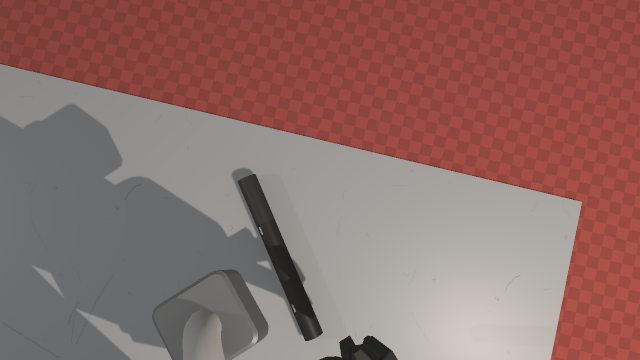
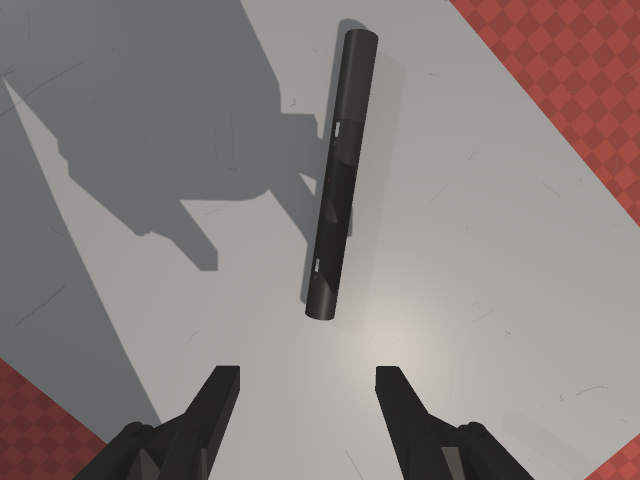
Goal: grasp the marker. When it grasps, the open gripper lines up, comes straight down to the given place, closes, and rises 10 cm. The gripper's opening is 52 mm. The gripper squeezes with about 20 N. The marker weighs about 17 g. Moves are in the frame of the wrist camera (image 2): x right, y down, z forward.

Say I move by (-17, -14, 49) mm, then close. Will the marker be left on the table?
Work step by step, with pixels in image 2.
Open fingertips: (229, 313) and (328, 314)
Their height above the table: 10 mm
Way in: a finger hits the marker at (329, 309).
Answer: Yes.
